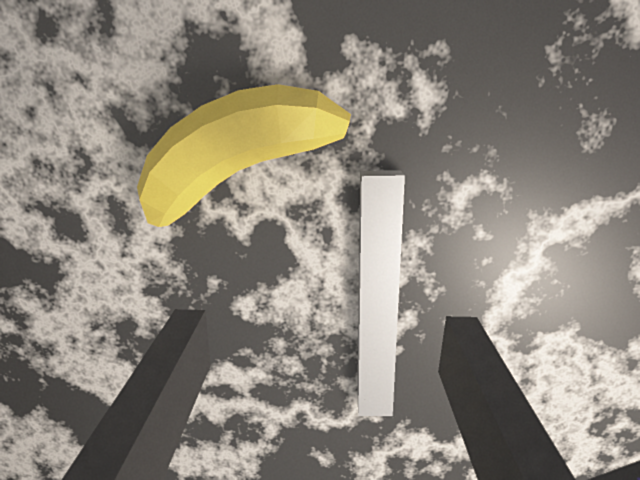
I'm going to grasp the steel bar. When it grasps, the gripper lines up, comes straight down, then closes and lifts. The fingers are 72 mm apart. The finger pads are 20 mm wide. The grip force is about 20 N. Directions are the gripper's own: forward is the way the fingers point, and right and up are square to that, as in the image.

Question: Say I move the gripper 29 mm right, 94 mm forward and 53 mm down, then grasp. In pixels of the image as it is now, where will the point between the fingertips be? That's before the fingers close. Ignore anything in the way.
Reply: (377, 324)

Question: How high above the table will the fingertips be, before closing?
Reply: 8 mm

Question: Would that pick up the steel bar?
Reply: Yes
